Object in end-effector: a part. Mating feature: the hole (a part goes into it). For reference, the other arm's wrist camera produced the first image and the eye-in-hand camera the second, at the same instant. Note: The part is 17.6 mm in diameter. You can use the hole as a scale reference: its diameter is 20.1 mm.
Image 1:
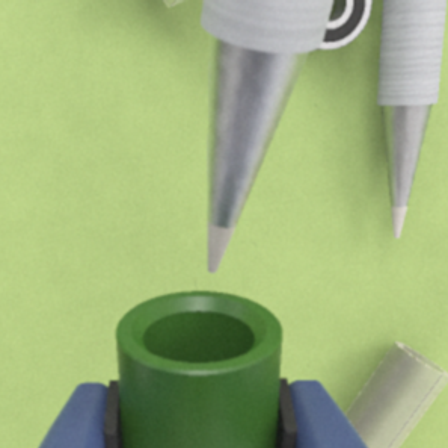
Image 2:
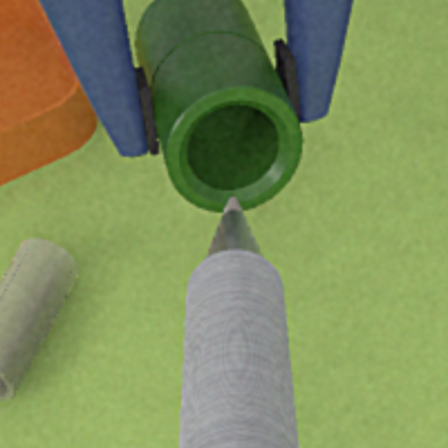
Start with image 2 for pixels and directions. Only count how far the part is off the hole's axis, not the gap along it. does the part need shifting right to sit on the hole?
yes

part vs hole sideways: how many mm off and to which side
3.7 mm, left

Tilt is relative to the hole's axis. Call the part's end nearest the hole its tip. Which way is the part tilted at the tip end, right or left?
Right

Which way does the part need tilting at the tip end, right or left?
Left

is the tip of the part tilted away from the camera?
yes

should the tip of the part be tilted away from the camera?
no

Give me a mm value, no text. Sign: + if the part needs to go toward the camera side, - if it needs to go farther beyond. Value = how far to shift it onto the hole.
5.4

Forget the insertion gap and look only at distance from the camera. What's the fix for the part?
Move it toward the camera.

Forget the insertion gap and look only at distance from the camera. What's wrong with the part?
Too far from the camera.
